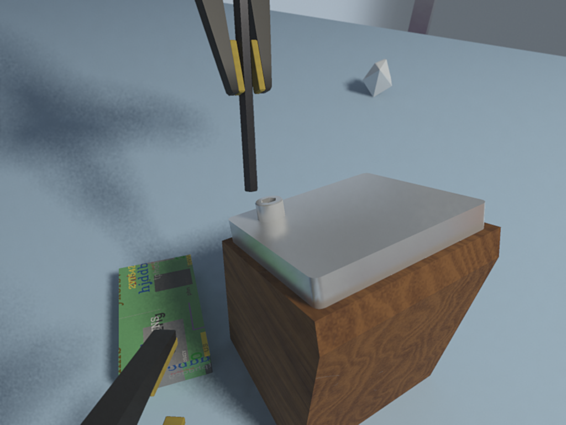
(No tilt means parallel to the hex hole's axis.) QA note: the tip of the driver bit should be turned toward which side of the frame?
Right
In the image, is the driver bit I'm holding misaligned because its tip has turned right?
No
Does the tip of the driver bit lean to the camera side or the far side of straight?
It leans to the camera side, by 3°.
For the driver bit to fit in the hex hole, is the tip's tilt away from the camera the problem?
No
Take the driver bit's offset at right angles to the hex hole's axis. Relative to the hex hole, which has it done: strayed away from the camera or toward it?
away
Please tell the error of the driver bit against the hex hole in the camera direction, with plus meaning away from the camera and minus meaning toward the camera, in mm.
+8 mm
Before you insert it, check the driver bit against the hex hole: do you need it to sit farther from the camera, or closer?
Closer
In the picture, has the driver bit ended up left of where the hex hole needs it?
Yes
